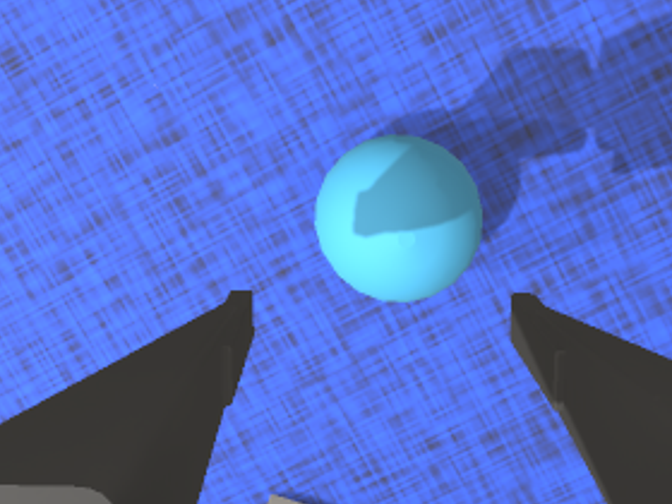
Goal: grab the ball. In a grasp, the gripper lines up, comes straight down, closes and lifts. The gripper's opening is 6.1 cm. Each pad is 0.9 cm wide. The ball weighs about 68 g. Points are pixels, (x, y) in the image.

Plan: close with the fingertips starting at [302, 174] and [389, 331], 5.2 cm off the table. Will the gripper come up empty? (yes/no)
yes
